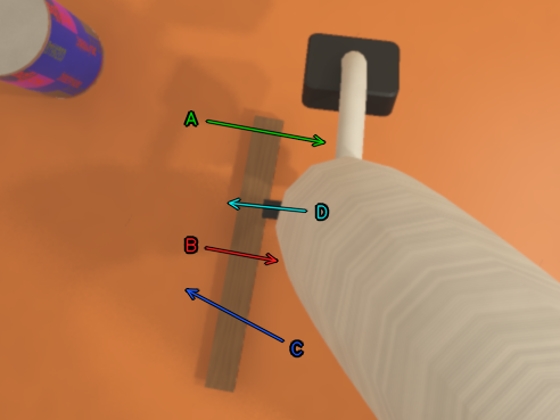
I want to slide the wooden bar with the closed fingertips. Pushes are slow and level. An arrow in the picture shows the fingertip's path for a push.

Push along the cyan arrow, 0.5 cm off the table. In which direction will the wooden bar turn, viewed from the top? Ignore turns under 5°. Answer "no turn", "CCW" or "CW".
CCW
